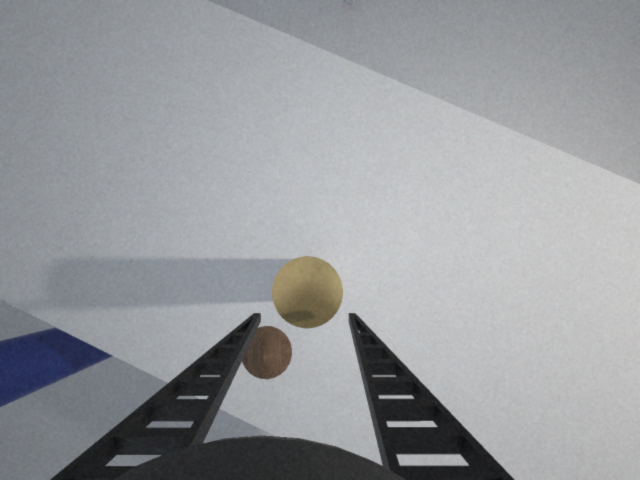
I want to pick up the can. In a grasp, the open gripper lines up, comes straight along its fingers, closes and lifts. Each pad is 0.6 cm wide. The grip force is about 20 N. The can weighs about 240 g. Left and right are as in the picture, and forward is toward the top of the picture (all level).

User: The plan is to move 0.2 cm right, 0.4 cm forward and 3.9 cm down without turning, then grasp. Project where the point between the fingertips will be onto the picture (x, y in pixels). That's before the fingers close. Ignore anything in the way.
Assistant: (309, 301)

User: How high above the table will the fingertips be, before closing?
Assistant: 10.7 cm

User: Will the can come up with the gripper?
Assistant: Yes
